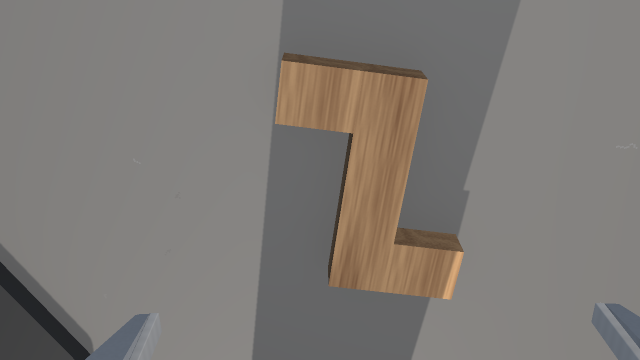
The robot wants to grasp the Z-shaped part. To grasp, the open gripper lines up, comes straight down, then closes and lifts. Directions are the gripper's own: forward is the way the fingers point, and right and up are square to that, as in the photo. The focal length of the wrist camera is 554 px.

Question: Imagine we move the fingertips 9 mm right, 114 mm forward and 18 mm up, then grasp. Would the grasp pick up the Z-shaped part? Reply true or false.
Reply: true

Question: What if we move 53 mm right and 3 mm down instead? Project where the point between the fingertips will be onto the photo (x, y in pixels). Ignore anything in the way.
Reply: (627, 322)

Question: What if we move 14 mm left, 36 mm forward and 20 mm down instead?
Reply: (315, 296)
